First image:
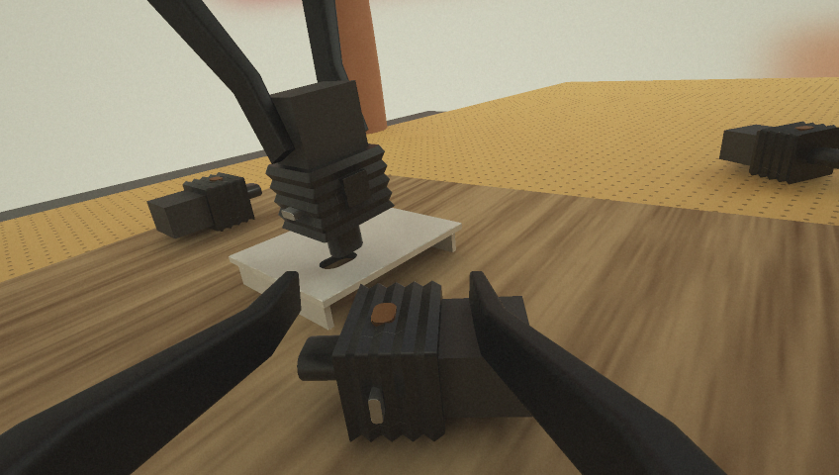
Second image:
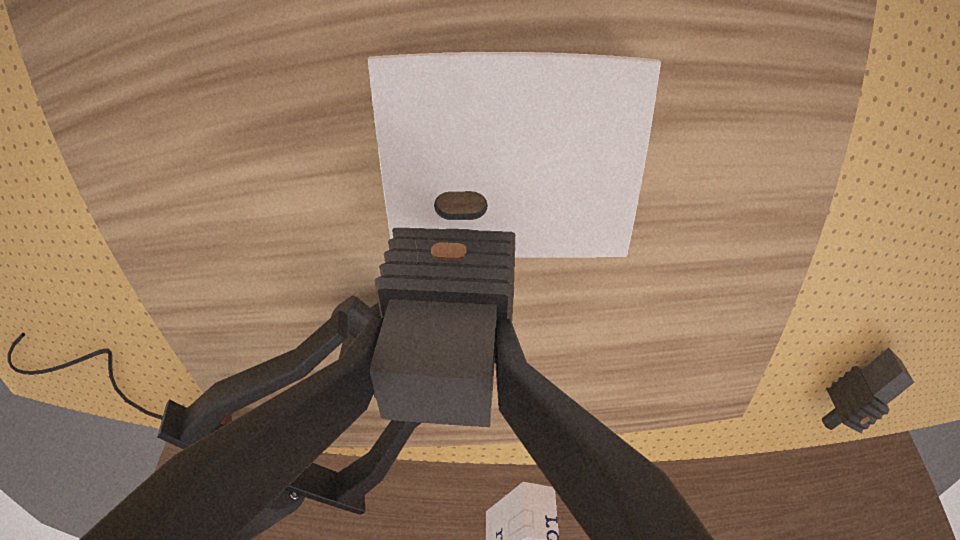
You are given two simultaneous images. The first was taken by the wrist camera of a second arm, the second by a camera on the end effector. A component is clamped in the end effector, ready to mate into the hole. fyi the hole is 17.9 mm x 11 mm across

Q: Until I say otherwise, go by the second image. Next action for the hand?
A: Tilt the component's tail end 4° to the right, pivoting on its leading end. Move the component 8.9 mm toward the viewer. Then push it straight in.
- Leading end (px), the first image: [347, 249]
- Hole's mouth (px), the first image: [338, 259]
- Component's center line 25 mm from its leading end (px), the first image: [334, 197]
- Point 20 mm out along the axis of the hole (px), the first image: [330, 219]
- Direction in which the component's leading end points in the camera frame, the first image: [0.14, 0.88, 0.45]
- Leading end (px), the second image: [459, 239]
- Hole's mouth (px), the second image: [460, 205]
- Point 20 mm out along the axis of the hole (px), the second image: [458, 239]
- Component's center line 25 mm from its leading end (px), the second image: [451, 286]
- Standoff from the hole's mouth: 7.7 mm
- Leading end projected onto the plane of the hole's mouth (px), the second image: [460, 226]
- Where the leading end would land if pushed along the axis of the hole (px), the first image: [349, 264]
